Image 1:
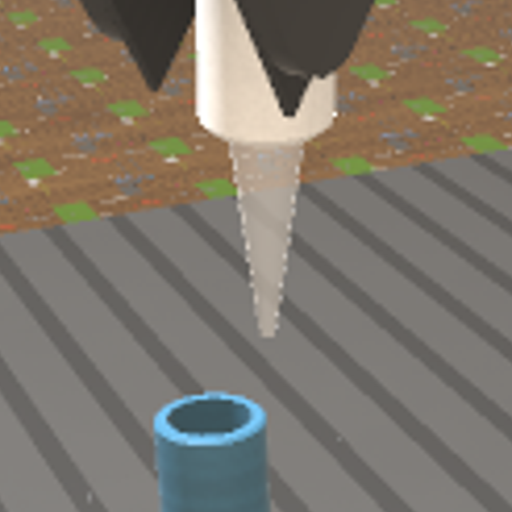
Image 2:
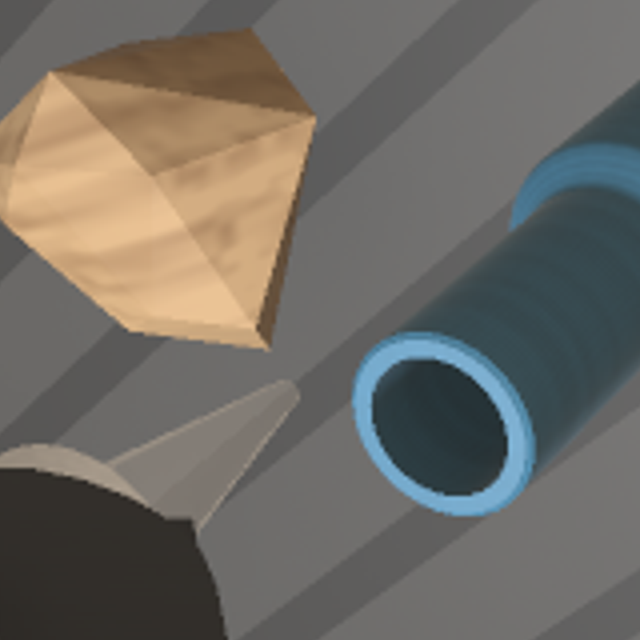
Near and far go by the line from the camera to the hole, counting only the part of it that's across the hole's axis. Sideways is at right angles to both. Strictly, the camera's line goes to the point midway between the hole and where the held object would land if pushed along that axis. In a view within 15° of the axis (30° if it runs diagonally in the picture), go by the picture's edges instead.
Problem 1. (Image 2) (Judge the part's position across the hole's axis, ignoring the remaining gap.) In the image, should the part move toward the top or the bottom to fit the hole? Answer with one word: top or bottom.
bottom
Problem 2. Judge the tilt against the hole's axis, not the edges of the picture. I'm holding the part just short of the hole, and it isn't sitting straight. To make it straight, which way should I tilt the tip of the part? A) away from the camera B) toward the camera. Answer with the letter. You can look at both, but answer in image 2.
B
